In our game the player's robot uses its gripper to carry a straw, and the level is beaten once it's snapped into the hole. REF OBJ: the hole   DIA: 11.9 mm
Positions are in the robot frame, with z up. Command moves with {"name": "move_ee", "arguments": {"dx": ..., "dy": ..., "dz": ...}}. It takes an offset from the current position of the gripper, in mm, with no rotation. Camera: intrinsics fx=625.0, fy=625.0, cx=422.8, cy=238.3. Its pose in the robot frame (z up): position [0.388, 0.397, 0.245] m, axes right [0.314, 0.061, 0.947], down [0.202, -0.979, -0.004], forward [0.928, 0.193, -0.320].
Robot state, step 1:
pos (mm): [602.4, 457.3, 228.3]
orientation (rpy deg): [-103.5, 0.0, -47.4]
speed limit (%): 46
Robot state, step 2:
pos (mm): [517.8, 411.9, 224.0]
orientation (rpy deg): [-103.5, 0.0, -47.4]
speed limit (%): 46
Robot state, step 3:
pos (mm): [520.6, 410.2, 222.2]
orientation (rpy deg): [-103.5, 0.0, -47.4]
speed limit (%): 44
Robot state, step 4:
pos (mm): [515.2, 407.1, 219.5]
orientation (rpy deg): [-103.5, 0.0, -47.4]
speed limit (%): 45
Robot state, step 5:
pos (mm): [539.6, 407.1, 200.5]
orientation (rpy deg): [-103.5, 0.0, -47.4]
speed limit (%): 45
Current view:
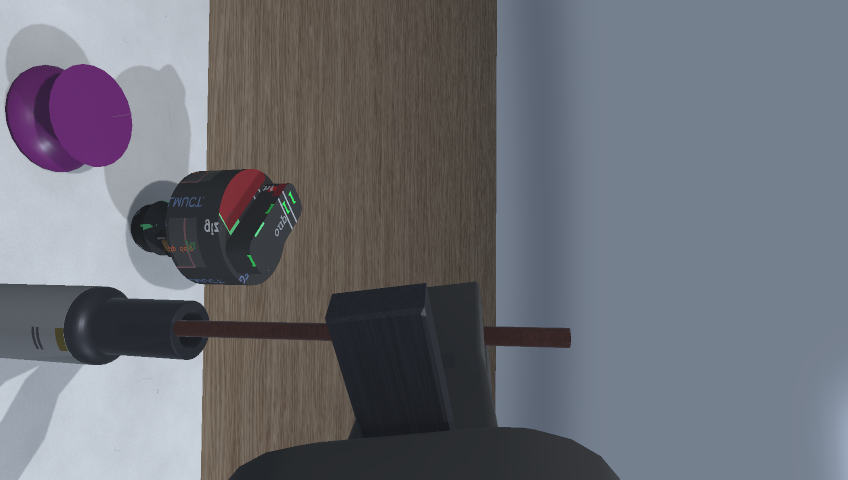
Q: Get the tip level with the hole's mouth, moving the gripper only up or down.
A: {"name": "move_ee", "arguments": {"dx": 0.0, "dy": 0.0, "dz": -9.9}}

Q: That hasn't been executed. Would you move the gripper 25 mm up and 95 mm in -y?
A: {"name": "move_ee", "arguments": {"dx": 0.0, "dy": -95.0, "dz": 25.0}}
